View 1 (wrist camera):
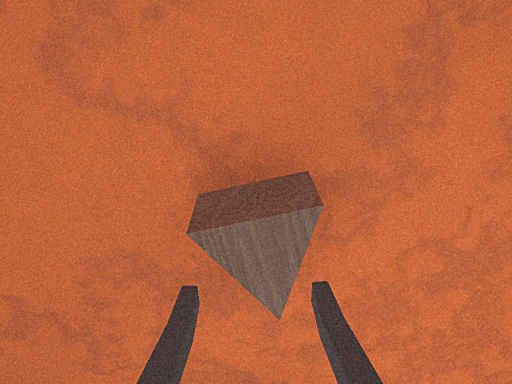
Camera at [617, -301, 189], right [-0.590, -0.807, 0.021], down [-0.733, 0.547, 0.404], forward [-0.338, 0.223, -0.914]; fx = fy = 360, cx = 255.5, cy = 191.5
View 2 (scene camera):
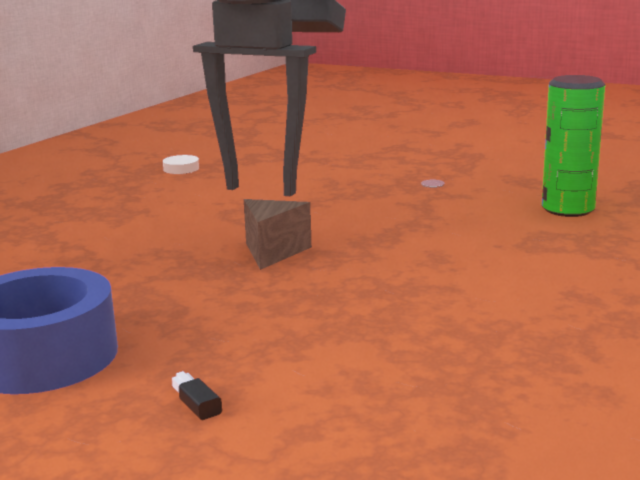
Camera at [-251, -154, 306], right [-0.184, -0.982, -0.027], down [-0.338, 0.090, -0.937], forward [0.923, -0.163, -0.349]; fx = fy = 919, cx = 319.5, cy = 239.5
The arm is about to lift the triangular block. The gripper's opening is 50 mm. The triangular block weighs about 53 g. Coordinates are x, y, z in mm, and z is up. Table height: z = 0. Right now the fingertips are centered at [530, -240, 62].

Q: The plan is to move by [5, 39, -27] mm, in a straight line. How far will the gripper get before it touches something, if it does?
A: About 31 mm

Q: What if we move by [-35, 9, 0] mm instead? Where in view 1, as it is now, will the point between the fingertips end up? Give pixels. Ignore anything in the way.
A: [284, 349]

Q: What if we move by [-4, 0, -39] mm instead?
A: [258, 252]
